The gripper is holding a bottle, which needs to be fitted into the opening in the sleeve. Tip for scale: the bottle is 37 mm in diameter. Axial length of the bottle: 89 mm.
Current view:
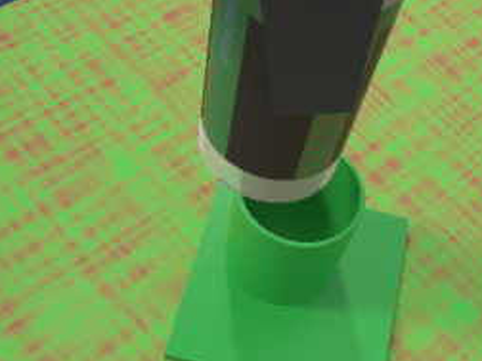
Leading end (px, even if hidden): (268, 147)
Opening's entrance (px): (301, 189)
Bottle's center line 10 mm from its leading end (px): (274, 123)
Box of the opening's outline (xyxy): [240, 139, 360, 242]
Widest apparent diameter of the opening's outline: 122 px
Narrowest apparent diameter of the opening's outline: 101 px
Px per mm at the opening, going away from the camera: 2.7
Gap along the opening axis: 31 mm
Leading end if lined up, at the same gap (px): (320, 127)
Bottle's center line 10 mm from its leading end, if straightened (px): (273, 123)
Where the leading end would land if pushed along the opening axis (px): (256, 207)
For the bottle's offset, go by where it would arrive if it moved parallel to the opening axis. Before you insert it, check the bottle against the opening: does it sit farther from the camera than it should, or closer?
Closer
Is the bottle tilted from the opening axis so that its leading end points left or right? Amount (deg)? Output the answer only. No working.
Left, 1°
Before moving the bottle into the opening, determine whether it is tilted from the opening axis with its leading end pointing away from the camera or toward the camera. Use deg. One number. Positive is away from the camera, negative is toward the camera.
-2
